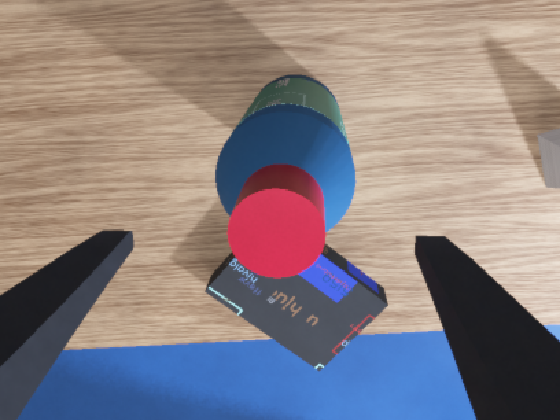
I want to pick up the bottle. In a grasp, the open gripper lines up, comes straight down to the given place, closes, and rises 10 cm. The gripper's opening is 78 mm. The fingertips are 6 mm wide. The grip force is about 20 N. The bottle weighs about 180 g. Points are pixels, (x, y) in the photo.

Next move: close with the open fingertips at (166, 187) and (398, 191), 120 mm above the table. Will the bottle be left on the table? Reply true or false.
false
